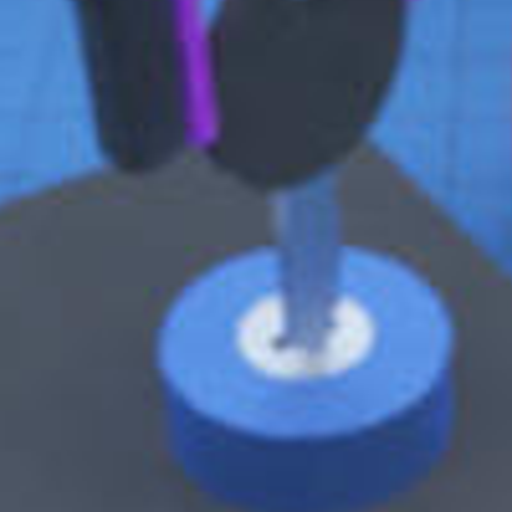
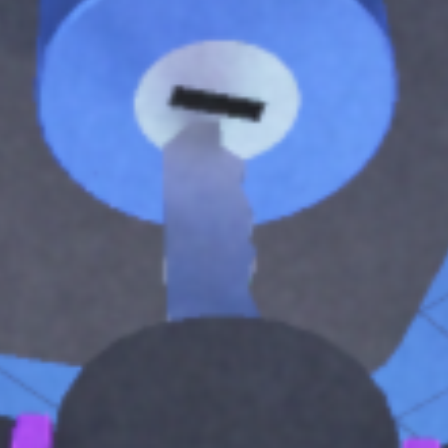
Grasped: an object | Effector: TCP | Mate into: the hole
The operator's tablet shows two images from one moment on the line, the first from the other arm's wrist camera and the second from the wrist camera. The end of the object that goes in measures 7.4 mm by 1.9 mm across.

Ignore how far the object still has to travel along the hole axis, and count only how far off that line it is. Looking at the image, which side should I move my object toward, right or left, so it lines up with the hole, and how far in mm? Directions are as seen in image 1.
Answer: Left, 1.1 mm

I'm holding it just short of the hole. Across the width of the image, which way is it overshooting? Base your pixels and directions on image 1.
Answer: To the right.

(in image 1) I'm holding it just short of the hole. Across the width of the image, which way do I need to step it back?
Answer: To the left.

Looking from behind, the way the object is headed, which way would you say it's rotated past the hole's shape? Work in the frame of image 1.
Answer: Counterclockwise.

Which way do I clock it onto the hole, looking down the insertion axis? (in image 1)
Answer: Clockwise

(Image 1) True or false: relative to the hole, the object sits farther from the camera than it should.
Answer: False

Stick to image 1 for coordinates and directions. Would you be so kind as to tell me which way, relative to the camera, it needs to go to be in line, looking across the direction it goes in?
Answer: Away from the camera
